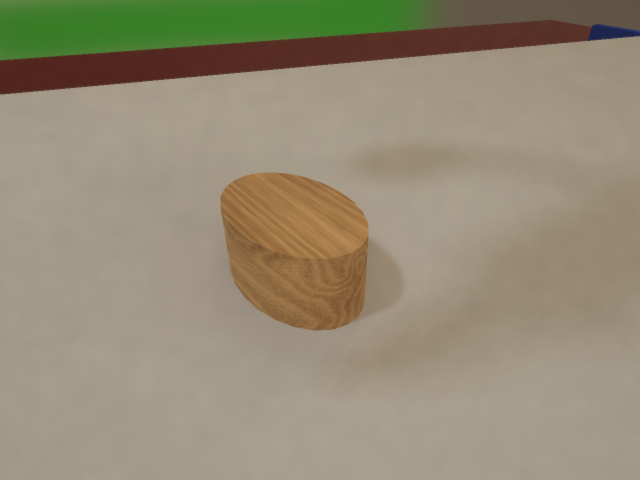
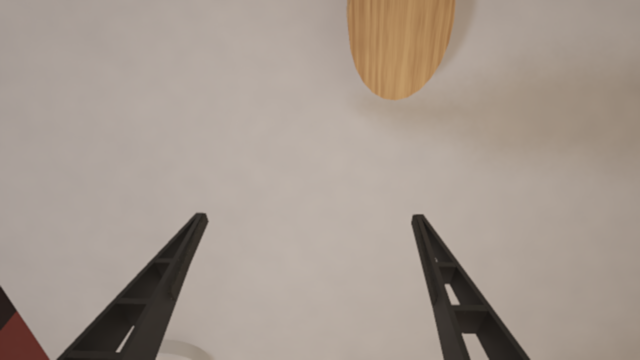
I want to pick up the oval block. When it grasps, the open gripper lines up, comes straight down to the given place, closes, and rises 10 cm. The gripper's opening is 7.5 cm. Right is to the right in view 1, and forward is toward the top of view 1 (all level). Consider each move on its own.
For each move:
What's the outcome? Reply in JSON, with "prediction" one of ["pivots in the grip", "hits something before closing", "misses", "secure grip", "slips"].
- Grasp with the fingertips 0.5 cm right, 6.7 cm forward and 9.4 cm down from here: {"prediction": "secure grip"}
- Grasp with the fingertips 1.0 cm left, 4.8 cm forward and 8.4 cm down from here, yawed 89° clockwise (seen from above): {"prediction": "slips"}
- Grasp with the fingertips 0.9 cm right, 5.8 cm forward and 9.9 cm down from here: {"prediction": "secure grip"}
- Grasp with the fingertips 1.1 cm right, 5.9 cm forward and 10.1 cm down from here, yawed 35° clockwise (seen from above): {"prediction": "secure grip"}
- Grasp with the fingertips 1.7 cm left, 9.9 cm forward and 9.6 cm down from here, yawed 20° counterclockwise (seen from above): {"prediction": "misses"}
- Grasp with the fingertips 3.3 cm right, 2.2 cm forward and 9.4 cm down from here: {"prediction": "misses"}
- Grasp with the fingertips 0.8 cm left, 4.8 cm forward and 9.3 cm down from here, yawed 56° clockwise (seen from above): {"prediction": "hits something before closing"}
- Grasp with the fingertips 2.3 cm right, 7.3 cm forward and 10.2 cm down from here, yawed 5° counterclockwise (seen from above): {"prediction": "hits something before closing"}
